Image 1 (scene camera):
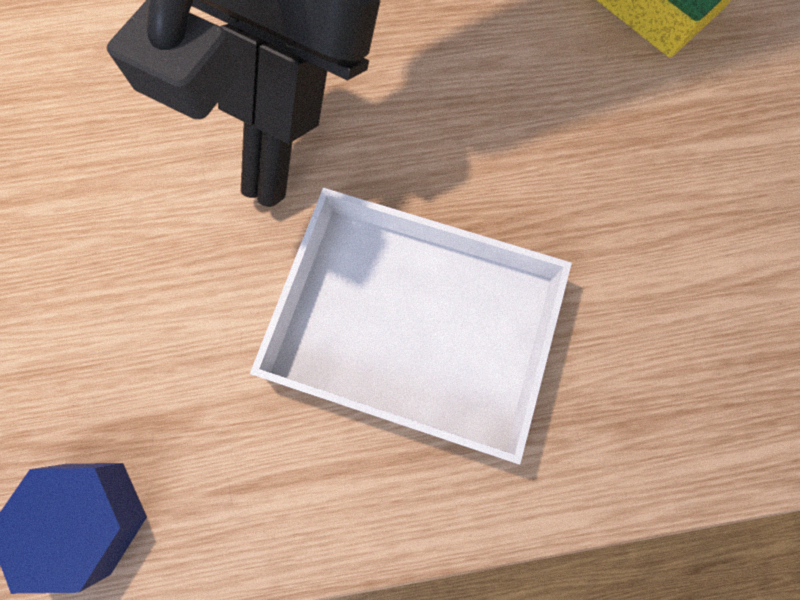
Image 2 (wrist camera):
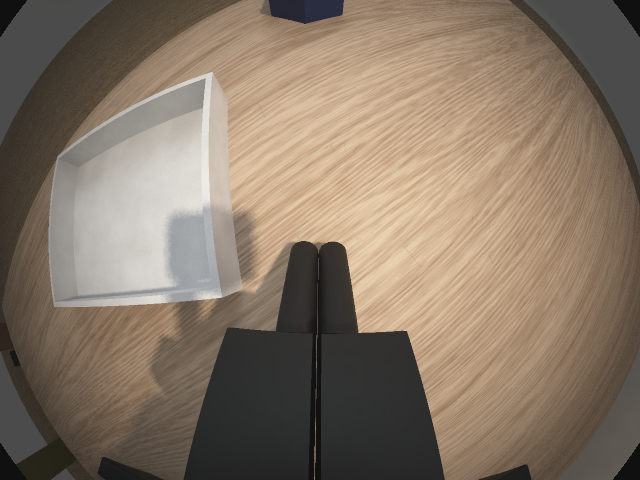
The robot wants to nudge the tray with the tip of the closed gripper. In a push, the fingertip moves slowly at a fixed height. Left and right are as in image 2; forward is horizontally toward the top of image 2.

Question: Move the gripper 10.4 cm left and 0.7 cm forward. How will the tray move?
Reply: It slides, and turns clockwise by about 20° (seen from above).

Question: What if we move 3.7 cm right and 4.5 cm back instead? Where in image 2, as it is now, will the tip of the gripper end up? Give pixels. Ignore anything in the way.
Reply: (390, 345)

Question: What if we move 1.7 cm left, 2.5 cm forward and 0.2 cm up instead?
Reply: (284, 209)
